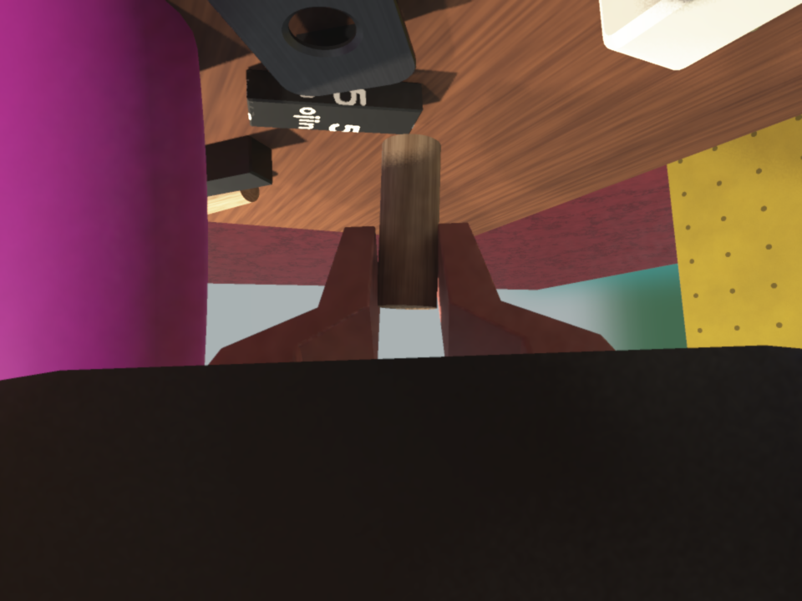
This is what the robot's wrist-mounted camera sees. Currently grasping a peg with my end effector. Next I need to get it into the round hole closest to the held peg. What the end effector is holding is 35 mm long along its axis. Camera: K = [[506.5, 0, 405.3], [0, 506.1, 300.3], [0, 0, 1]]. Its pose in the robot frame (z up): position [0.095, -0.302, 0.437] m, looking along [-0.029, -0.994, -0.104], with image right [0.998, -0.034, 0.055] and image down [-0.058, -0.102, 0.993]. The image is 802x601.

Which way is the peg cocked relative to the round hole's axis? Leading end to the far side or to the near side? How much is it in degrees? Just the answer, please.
Near side, 1°
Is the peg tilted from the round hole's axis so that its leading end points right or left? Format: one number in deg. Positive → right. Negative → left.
5
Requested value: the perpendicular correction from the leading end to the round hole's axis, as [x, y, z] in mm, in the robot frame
[-18.2, 1.1, 0.0]
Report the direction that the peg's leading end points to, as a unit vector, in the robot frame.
[0.08, 0.02, -1.00]
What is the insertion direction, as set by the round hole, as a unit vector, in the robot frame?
[0.00, 0.00, -1.00]
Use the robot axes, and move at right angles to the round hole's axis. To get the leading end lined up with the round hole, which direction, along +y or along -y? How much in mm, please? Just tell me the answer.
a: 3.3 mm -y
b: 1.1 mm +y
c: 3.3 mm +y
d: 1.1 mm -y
b
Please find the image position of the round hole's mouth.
[322, 33]
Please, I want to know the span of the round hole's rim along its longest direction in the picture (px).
68 px
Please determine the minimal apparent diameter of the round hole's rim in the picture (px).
42 px
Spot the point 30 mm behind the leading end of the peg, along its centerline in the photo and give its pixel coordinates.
[407, 282]
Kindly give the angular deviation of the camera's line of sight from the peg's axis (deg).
68°
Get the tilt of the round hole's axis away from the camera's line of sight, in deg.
56°
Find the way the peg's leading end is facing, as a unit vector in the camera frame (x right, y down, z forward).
[0.03, -1.00, 0.08]
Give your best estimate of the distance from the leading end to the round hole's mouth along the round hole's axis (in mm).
26.7 mm
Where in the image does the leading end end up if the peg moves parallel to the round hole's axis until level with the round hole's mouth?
[404, 31]
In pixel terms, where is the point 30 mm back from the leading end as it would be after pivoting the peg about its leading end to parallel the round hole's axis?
[419, 282]
